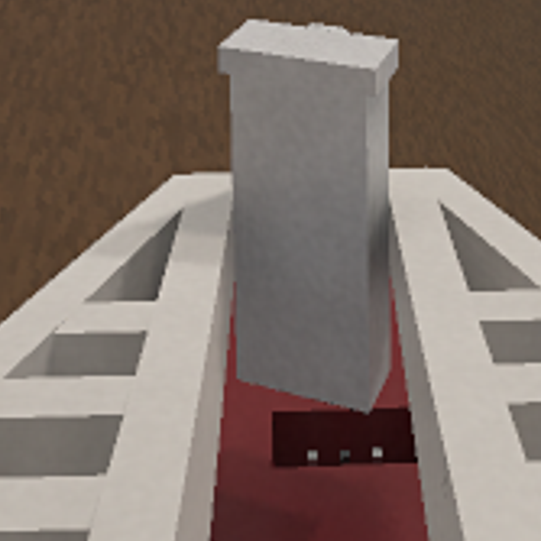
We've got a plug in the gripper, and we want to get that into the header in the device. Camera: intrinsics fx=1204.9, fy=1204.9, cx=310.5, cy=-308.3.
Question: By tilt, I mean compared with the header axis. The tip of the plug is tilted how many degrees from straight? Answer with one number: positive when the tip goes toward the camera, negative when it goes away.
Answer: +2.3°
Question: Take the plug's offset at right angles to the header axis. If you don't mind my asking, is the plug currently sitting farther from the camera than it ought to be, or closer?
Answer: closer
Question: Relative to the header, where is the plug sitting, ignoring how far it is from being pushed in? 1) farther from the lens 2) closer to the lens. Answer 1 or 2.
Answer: 2
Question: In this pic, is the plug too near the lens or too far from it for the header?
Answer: Too near
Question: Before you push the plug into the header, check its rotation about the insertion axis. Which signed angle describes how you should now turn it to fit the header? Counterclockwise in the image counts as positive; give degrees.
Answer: +22.1°
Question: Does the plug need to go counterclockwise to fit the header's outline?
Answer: Yes
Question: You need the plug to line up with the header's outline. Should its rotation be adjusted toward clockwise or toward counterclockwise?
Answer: It should be adjusted toward counterclockwise.
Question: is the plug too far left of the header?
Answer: yes
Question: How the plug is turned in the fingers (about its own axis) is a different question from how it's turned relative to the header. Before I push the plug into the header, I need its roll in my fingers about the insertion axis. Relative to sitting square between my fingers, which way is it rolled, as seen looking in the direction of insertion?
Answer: Clockwise
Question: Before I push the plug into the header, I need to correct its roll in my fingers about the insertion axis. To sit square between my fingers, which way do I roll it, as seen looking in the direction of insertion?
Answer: Counterclockwise
